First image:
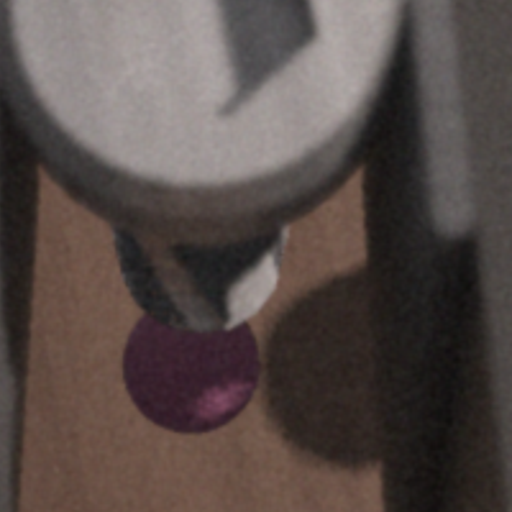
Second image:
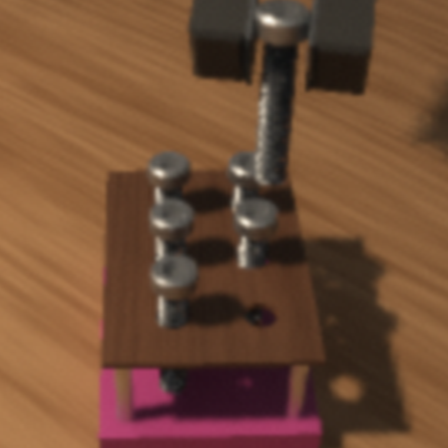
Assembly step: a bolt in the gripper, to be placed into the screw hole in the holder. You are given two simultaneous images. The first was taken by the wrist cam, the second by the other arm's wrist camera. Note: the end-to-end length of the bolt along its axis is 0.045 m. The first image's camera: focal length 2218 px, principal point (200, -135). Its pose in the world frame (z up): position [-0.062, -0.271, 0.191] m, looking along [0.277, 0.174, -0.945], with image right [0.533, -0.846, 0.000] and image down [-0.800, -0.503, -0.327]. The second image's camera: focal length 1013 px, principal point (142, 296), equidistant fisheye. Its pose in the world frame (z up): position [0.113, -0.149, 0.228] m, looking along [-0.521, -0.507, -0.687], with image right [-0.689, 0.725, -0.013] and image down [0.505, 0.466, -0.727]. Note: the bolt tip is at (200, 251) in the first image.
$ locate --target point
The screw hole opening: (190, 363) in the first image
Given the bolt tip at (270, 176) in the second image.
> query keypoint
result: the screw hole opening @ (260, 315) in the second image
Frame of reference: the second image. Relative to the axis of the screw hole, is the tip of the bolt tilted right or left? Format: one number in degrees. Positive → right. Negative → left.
0
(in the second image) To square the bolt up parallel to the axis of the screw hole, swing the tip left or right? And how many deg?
0 deg
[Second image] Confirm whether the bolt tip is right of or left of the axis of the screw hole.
Left
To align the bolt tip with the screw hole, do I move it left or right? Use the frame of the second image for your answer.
Right
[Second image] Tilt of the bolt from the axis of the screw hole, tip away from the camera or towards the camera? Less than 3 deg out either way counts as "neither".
neither
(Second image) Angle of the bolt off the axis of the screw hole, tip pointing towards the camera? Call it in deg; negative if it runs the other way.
0
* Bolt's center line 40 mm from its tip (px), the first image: (200, 42)
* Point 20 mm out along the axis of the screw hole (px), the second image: (266, 259)
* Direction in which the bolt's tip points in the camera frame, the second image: [0.01, 0.73, 0.69]
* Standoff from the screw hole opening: 46 mm
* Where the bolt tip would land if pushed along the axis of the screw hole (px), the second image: (258, 314)
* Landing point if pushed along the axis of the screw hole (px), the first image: (200, 363)
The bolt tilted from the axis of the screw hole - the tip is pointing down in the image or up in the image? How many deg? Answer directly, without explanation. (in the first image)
0 deg
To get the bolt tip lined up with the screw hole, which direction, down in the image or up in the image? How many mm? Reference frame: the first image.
0 mm
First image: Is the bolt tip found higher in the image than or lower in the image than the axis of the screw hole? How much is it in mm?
0 mm
